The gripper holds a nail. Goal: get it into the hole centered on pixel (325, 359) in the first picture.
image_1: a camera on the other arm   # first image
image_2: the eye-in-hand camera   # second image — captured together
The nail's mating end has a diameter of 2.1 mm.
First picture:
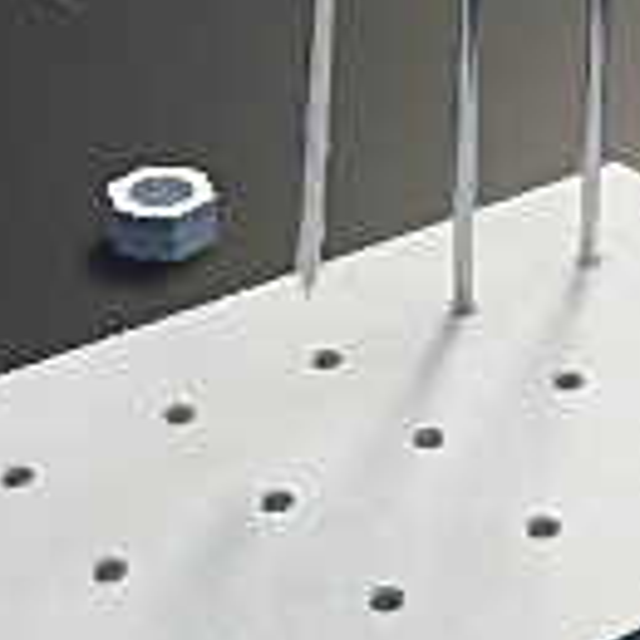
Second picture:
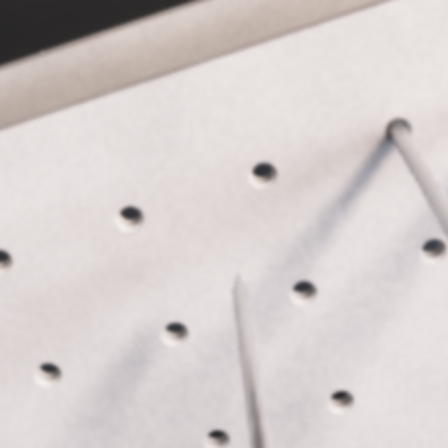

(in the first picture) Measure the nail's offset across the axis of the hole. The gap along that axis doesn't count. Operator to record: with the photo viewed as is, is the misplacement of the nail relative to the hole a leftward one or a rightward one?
Leftward
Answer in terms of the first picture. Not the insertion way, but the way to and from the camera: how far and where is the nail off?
7.8 mm too close to the camera
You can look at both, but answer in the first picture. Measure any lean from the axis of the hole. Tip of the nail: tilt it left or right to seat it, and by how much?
Right by 3°
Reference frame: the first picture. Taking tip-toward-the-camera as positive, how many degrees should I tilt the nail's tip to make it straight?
9 degrees
